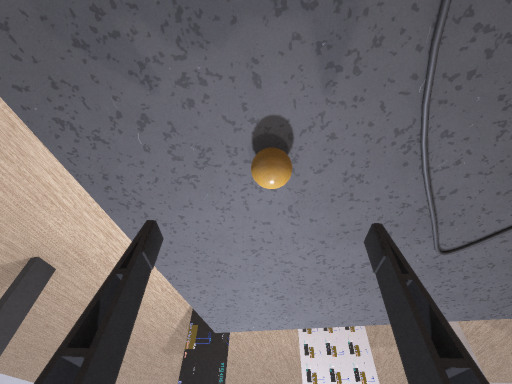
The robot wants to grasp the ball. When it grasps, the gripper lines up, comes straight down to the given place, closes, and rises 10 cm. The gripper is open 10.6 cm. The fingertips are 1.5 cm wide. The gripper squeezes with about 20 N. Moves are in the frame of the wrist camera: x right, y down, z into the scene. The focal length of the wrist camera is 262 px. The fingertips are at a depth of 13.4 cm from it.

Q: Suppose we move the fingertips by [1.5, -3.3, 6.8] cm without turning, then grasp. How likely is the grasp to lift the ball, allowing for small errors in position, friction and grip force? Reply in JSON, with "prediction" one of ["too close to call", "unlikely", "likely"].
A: {"prediction": "unlikely"}
